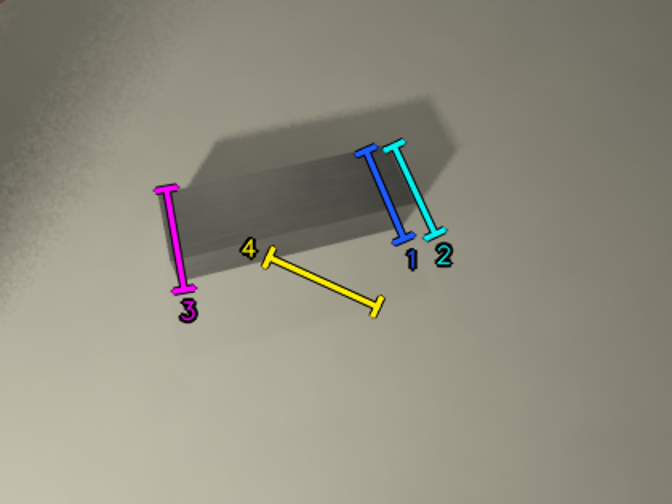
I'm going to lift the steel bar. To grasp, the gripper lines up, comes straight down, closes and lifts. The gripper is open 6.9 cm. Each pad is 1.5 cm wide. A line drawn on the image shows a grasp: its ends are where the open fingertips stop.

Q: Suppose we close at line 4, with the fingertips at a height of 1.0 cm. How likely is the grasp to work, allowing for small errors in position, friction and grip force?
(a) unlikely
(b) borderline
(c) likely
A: a
